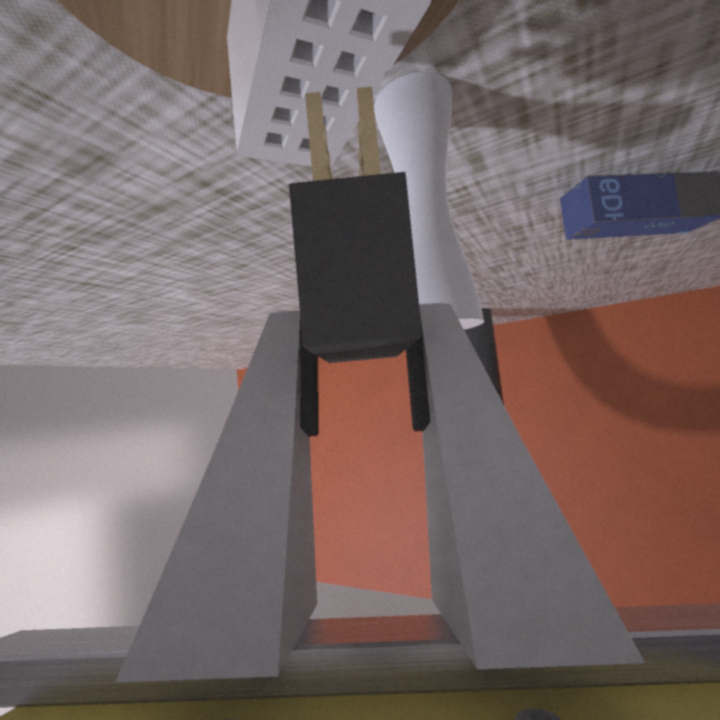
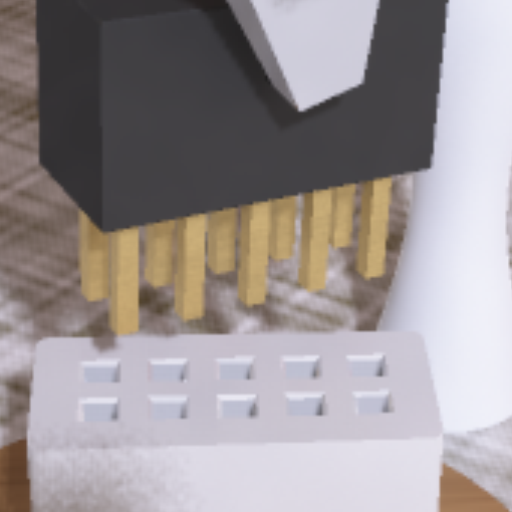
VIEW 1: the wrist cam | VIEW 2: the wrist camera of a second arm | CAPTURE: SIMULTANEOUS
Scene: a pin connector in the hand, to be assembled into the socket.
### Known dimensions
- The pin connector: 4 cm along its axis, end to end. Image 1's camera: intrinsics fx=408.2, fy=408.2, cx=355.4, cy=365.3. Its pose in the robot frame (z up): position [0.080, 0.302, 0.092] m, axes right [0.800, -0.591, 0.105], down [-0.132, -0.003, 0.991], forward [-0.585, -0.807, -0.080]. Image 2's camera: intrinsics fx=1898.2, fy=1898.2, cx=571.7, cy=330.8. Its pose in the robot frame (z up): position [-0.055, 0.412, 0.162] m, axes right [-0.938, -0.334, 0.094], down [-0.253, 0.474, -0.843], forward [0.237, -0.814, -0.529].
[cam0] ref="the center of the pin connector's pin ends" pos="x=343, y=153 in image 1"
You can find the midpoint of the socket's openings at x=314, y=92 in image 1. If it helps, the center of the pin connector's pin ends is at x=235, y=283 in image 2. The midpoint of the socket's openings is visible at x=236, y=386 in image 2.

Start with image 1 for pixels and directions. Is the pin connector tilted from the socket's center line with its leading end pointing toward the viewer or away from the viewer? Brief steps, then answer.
Leading end at x=343, y=153
30 mm back along its center line: x=358, y=304
If it were straight, that would be at x=360, y=302
The difference has a component of 1.2 px away from the viewer
At about 1.21 px/mm, that's 1.2 / 1.21 = 1.0 mm
Its tail end leans asin(1.0 / 30) = 2° that way, so its leading end points toward the viewer
Answer: toward
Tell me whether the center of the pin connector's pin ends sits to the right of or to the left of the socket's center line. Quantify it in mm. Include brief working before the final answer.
Leading end at x=343, y=153, socket at x=314, y=92
Gap along the axis ≈ 11.5 mm
Pushed straight in, it lands at x=337, y=97
Its miss has a component of 22.8 px to the right
Scale that way ≈ 5.11 px/mm
Offset = 22.8 / 5.11 = 4.5 mm
Answer: 4.5 mm right
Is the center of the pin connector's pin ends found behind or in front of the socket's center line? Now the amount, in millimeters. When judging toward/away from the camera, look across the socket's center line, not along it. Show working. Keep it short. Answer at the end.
Image 1: leading end at x=343, y=153, socket at x=314, y=92
Image 2: leading end at x=235, y=283, socket at x=236, y=386
Let g be the gap along the axis, d the offset away from image 1's camera, and s the offset to the right in image 1
s ≈ 4.5 mm
In image 1 it looks 10.2 mm out along the axis: 0.78 g + 0.62 d - 0.02 s = 10.2
In image 2 it looks -0.1 mm across the axis (right is positive): 0.9 d - 0.44 s = -0.1
Solving: g = 11.5 mm, d = 2.1 mm
Answer: 2.1 mm behind
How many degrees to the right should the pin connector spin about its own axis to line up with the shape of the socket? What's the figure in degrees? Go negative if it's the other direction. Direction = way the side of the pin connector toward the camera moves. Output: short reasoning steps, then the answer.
Across its leading end, its midline runs from x=317, y=155 to x=370, y=150
Matched to the socket, that would run from x=318, y=149 to x=367, y=156
So it's rolled about 25° to the left
Answer: 25
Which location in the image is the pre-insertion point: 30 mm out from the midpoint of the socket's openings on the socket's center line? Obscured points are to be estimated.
x=329, y=242
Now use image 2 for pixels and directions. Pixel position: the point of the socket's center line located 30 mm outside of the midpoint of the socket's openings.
x=236, y=164
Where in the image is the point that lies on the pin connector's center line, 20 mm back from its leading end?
x=241, y=132
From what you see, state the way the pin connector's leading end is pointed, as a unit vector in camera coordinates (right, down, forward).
[-0.13, 0.84, 0.52]
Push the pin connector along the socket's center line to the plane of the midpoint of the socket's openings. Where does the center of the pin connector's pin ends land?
x=235, y=364
